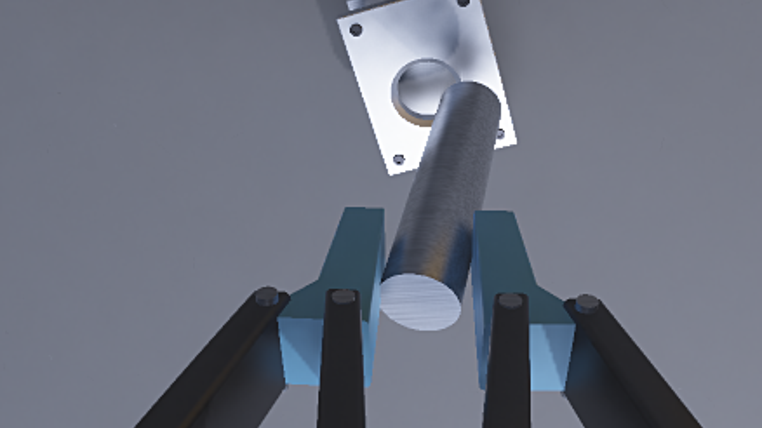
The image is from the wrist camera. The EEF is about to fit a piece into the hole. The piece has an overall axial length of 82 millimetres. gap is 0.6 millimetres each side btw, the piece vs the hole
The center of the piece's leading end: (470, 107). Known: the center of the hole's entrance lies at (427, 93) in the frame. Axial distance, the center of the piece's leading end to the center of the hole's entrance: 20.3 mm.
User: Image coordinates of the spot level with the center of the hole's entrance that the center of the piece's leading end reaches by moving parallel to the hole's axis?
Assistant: (468, 87)

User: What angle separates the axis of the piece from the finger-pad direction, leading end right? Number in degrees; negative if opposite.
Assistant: 10

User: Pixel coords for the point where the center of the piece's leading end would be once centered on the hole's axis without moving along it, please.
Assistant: (426, 113)

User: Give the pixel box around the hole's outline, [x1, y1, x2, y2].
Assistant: [396, 64, 457, 121]

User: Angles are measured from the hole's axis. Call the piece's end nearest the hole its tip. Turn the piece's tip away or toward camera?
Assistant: away

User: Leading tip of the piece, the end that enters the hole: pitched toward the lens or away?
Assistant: Toward the lens

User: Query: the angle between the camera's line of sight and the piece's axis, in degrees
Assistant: 35°

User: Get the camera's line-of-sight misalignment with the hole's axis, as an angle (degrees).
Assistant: 19°

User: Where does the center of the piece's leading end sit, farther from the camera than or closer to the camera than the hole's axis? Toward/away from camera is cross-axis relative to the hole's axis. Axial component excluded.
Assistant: Closer

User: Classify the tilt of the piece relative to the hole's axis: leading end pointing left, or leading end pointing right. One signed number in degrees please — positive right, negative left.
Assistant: 11

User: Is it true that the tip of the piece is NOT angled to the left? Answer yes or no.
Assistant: yes

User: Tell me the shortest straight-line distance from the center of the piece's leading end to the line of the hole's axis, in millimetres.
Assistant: 14.3 mm

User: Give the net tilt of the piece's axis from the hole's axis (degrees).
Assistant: 18°
